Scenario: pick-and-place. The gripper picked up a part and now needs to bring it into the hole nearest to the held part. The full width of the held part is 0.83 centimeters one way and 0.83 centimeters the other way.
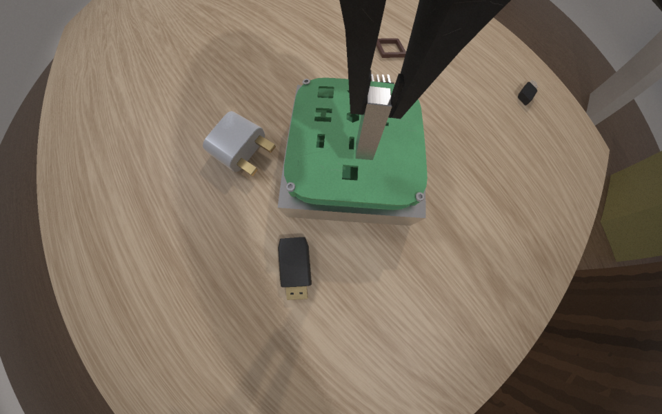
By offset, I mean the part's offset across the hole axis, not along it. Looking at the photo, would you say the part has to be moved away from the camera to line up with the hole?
No
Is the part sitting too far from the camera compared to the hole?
Yes
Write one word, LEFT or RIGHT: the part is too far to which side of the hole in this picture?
RIGHT
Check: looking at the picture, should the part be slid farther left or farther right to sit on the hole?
Farther left
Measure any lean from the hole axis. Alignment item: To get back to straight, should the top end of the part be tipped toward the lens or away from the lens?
The top end should be tipped 2.4° toward the lens.
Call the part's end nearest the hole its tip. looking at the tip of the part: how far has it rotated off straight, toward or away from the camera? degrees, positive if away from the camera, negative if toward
-2.4°
